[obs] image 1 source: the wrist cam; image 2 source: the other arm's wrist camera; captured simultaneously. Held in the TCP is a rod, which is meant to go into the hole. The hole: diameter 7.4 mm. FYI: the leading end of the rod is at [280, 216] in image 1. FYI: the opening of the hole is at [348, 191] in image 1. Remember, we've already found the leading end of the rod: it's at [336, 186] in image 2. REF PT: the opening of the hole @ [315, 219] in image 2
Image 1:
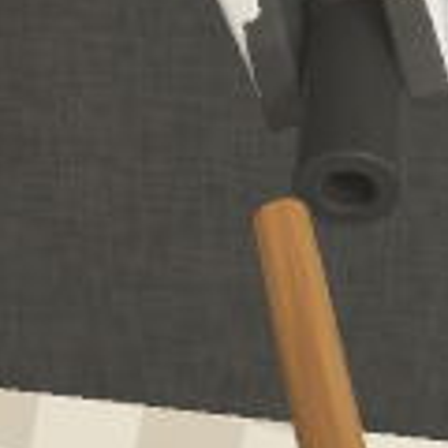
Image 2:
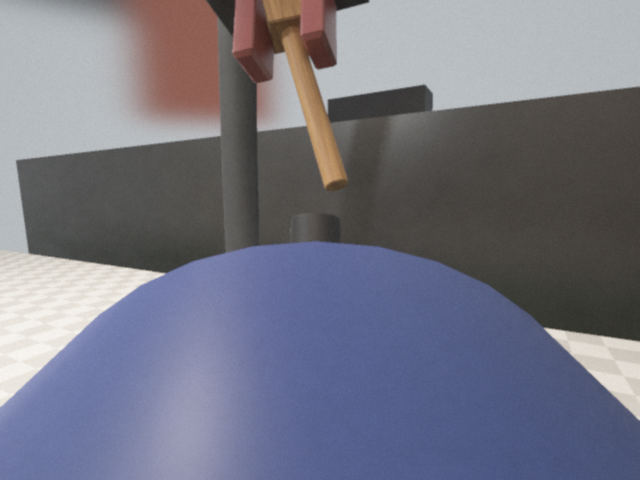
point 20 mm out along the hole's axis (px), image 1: [339, 323]
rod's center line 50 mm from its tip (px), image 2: [296, 51]
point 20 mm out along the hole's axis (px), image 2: [315, 158]
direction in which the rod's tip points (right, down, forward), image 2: [0.25, 0.92, -0.28]
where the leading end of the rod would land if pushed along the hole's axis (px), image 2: [337, 212]
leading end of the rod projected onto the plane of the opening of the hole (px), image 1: [286, 166]

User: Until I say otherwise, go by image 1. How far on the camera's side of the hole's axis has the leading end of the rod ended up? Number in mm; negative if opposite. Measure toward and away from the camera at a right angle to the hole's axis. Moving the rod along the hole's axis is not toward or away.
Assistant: 3.9

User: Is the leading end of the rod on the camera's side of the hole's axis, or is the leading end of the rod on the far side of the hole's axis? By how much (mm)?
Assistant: camera's side, 3.9 mm

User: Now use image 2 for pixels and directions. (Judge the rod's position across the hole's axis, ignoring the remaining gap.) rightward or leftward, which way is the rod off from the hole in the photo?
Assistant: rightward

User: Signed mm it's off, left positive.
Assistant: -6.3 mm
